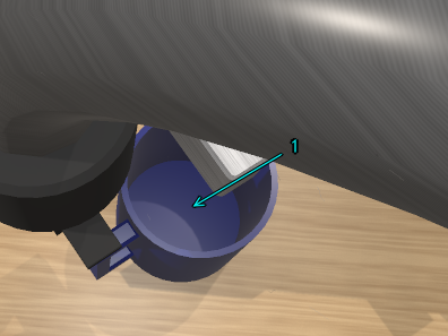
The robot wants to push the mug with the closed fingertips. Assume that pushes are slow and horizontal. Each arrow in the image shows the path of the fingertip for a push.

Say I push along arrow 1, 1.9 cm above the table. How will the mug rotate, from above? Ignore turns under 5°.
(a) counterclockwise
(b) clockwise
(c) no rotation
c
